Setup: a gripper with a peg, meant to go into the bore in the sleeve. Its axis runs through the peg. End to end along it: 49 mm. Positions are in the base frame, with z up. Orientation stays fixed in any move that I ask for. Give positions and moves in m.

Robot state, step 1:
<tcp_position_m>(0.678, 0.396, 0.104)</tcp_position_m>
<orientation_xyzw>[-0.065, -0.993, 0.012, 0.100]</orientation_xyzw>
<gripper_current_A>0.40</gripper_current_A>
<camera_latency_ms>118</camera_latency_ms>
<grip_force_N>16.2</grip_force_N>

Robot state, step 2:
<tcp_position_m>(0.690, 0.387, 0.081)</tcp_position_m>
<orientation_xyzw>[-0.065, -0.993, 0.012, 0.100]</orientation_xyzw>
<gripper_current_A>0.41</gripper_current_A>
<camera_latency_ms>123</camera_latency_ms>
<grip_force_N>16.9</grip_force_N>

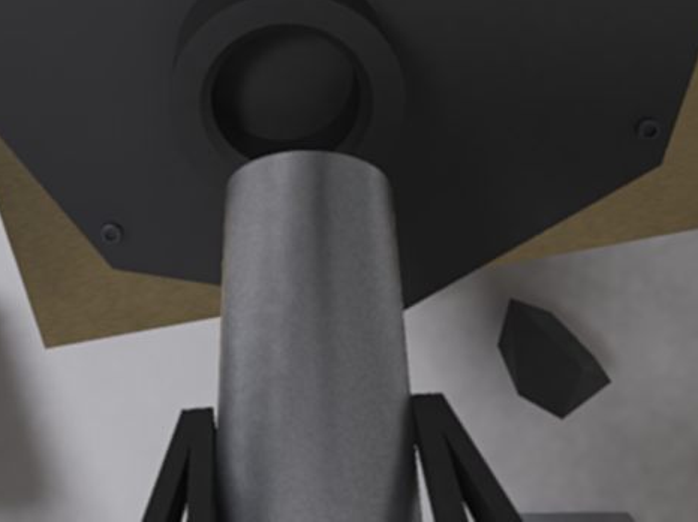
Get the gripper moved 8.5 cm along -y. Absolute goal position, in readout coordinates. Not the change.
(0.690, 0.302, 0.081)
